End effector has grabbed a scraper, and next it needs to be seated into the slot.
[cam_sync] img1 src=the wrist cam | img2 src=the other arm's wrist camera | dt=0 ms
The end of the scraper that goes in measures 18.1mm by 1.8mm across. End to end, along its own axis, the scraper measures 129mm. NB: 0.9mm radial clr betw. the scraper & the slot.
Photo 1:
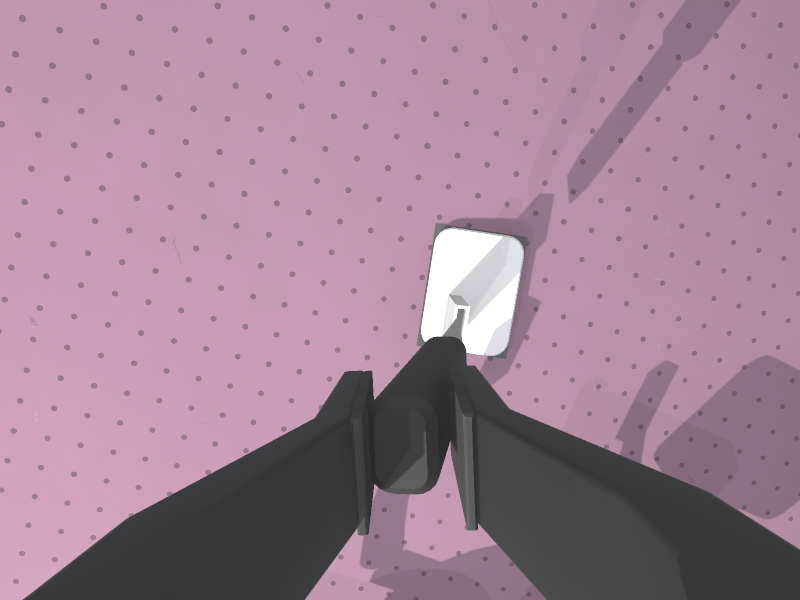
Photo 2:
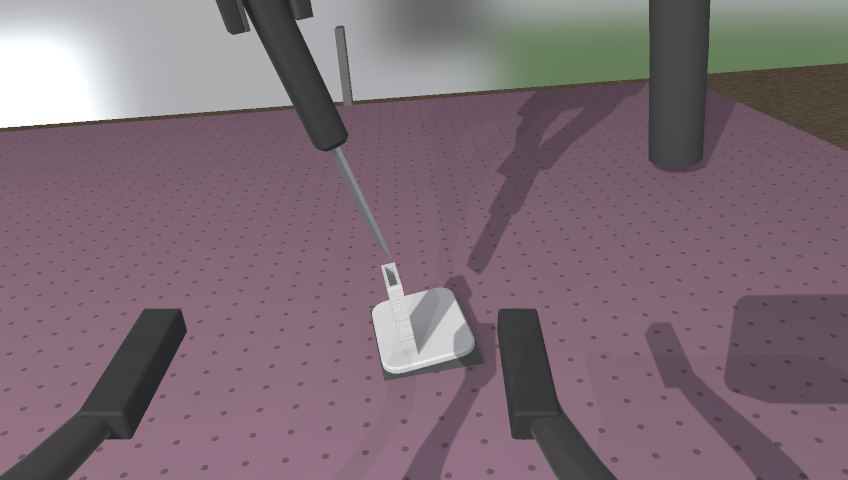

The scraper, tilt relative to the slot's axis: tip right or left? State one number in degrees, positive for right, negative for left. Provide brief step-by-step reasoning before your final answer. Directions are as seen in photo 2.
Tip at x=385, y=252
50 mm back along its center line: x=338, y=155
If it were straight, that would be at x=359, y=148
The difference has a component of 22.5 px left
At about 2.42 px/mm, that's 22.5 / 2.42 = 9.3 mm
Its tail end leans asin(9.3 / 50) = 11° that way, so its tip points right
So: +11

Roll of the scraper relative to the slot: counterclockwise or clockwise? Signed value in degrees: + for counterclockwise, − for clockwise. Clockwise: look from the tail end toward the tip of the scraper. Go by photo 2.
+11

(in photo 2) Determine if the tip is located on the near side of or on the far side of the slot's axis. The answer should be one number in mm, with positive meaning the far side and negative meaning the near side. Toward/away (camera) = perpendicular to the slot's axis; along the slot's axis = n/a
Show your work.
Tip at x=385, y=252, slot at x=390, y=274
Gap along the axis ≈ 12.0 mm
Pushed straight in, it lands at x=390, y=275
Its miss has a component of 0.5 px to the near side
Scale that way ≈ 1.04 px/mm
Offset = 0.5 / 1.04 = 0.5 mm
So: -0.5
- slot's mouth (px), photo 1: x=458, y=331
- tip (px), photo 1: x=460, y=337
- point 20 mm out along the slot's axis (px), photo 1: x=463, y=340
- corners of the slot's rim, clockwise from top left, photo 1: x=458, y=308, x=466, y=309, x=459, y=353, x=450, y=352
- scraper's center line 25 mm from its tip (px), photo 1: x=454, y=348
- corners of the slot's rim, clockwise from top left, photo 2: x=384, y=266, x=391, y=264, x=397, y=284, x=390, y=286
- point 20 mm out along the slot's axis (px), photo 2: x=381, y=236
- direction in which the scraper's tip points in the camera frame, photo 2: [0.36, 0.81, 0.46]
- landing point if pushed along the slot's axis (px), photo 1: x=458, y=332
